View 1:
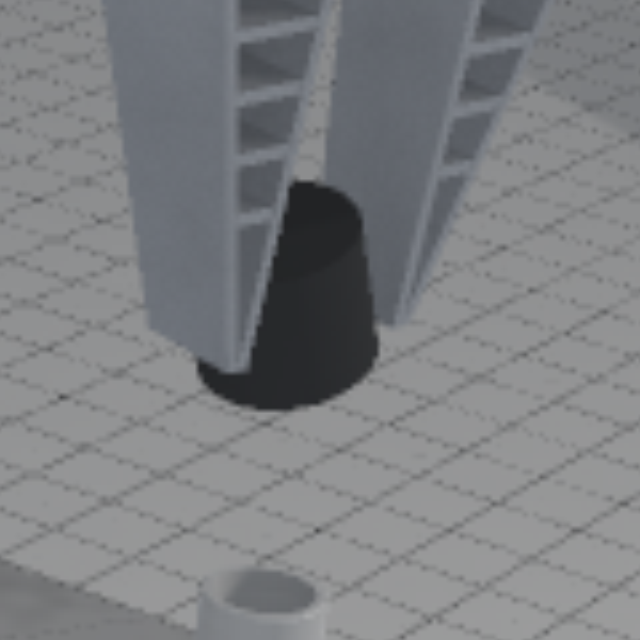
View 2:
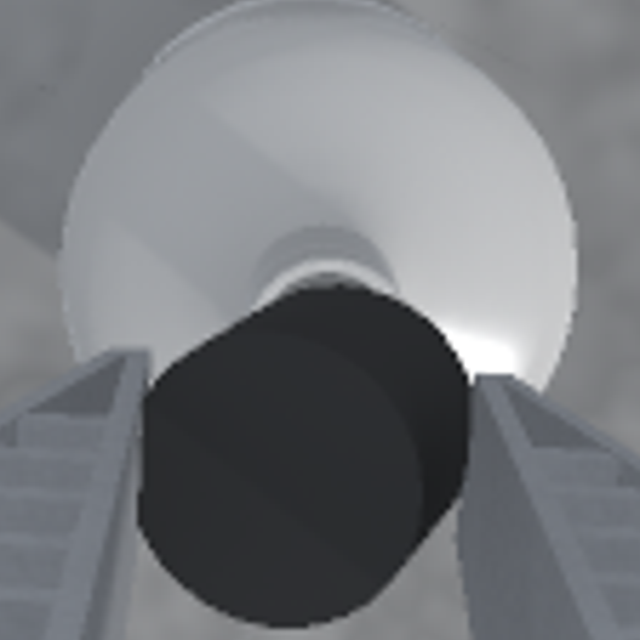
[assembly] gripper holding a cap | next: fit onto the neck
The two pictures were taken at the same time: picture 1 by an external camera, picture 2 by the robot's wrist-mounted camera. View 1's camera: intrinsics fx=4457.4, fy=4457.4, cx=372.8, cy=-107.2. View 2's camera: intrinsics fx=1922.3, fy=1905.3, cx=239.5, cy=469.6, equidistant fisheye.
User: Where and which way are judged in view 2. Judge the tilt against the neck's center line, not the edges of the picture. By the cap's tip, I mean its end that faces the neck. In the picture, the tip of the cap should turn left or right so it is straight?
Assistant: left

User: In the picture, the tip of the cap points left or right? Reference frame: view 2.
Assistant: right

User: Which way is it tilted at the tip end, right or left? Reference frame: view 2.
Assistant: right
